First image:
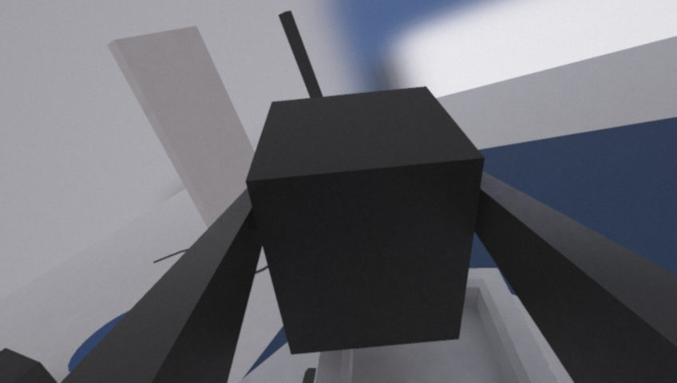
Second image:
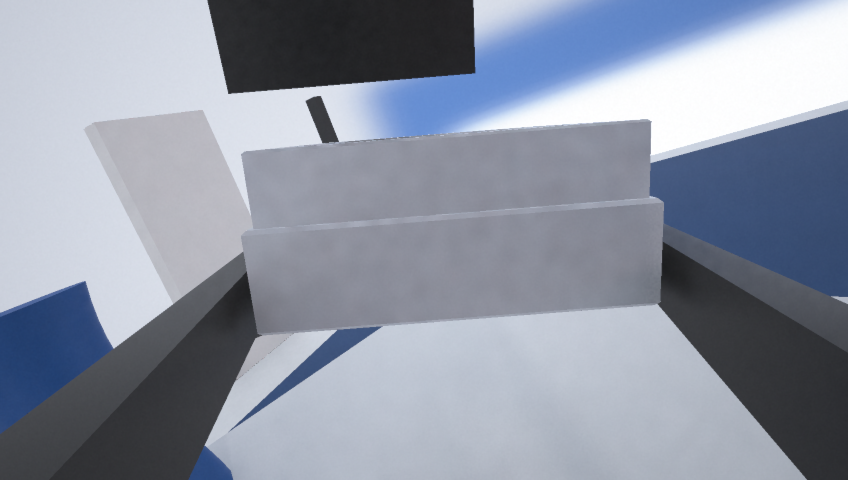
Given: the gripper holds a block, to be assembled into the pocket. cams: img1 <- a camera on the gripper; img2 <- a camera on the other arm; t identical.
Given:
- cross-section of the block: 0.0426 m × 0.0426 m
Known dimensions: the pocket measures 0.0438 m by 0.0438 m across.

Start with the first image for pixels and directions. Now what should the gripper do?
Tilt the block's rear end 10° to the far side, pivoting on its leading end. Twist it 6° clockwise, as seen from its rear end. Move the block 17 mm right and 4 mm to the near side. Then slide it straight in.
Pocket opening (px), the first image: [423, 328]
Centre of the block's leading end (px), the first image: [365, 283]
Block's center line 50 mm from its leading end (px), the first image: [355, 130]
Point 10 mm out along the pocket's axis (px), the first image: [423, 301]
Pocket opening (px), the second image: [437, 134]
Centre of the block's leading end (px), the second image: [355, 76]
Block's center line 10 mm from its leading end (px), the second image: [349, 25]
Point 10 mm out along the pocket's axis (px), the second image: [434, 85]
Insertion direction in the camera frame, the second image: [0.08, 0.97, 0.22]
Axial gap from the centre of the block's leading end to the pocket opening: 13 mm
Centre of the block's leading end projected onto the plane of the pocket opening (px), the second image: [362, 140]
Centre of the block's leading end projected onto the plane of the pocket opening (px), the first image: [368, 319]

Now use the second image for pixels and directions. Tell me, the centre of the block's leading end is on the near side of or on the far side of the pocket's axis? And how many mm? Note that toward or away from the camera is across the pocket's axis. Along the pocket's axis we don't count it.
Far side, 5 mm

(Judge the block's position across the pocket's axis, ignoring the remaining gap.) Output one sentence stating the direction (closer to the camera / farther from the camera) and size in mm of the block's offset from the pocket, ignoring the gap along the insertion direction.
The block is 5 mm farther from the camera.
